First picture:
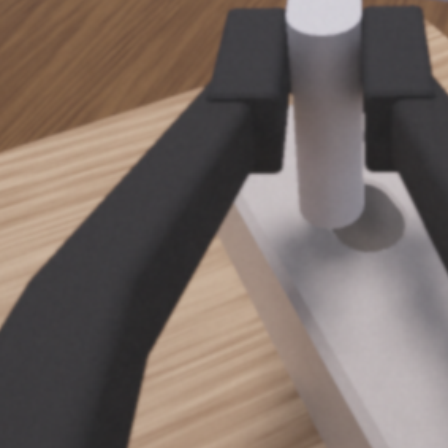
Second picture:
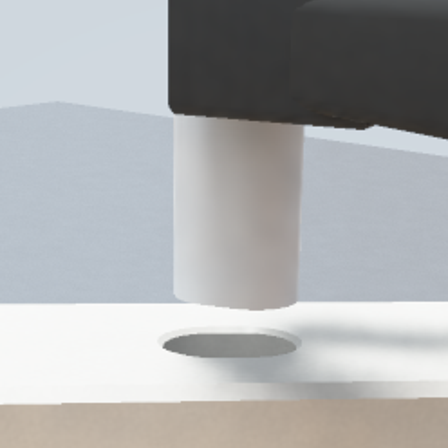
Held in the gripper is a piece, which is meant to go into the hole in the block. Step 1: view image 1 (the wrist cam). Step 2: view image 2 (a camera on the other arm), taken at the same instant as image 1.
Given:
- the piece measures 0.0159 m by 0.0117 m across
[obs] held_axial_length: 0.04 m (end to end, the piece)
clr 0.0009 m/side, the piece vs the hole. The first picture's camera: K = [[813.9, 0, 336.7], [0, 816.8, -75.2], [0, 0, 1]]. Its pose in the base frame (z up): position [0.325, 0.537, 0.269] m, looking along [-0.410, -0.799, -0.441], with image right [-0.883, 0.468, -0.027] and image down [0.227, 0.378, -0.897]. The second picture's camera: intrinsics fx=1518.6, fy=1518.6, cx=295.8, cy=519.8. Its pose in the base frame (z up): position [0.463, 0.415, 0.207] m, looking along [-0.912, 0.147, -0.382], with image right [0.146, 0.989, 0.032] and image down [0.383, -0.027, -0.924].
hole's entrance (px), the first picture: [363, 212]
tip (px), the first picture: [331, 194]
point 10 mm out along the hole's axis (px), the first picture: [362, 172]
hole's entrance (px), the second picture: [229, 341]
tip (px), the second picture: [236, 296]
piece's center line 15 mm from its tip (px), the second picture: [238, 176]
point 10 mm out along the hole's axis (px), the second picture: [231, 266]
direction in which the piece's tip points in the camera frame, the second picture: [-0.03, 0.92, 0.38]
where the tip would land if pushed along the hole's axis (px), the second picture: [235, 355]
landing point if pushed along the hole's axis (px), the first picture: [332, 226]
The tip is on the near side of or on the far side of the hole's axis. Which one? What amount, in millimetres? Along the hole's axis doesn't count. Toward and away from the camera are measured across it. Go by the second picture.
6.5 mm to the near side
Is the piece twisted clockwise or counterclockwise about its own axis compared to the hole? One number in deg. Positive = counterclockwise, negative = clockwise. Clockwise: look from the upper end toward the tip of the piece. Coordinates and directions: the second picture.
-29
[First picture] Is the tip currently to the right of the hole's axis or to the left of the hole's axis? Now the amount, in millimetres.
5.8 mm left
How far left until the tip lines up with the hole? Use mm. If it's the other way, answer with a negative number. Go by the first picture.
-5.8
